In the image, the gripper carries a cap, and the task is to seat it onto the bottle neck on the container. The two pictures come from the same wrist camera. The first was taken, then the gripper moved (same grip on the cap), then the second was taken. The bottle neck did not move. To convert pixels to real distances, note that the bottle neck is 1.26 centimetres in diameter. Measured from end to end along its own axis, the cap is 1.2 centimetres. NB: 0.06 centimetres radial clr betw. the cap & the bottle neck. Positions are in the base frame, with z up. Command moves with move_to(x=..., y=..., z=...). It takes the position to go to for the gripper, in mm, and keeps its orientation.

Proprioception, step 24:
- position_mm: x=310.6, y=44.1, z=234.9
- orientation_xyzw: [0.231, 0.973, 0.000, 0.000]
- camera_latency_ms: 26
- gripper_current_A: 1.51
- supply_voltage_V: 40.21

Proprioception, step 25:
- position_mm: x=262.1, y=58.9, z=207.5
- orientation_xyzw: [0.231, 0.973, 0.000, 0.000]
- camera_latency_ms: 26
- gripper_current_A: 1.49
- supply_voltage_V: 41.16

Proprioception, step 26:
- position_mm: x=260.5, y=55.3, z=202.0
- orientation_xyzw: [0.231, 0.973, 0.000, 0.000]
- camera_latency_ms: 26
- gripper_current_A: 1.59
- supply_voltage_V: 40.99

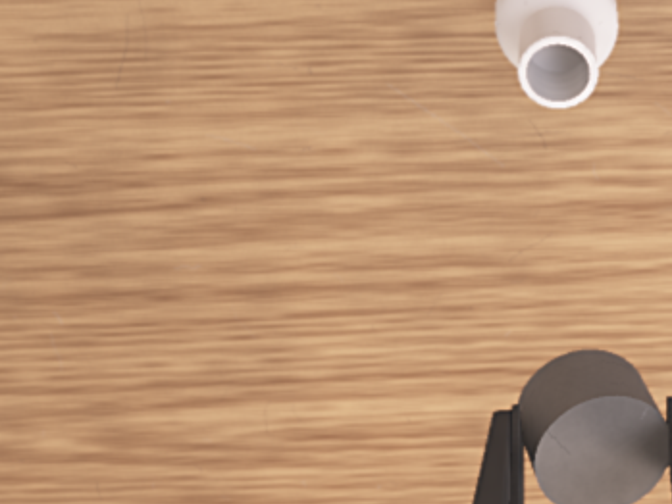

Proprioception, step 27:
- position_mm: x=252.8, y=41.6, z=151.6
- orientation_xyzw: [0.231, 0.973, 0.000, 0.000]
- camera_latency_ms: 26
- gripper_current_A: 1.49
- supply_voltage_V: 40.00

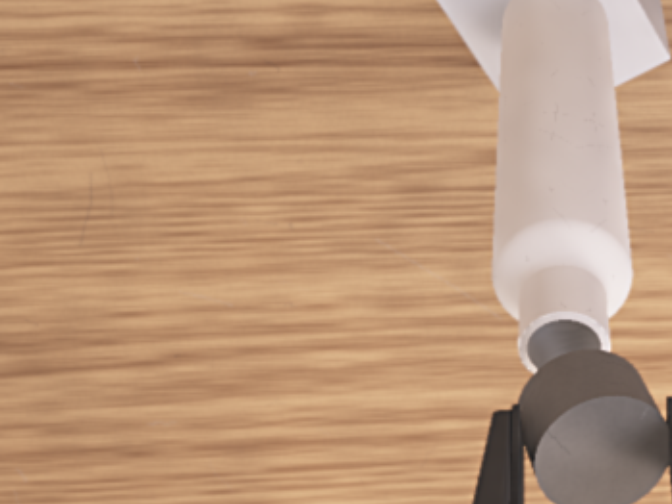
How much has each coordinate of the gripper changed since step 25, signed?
x=-9.3, y=-17.3, z=-55.9
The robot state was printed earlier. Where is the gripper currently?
x=252.8, y=41.6, z=151.6
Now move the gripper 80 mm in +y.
move_to(x=252.8, y=121.6, z=151.6)
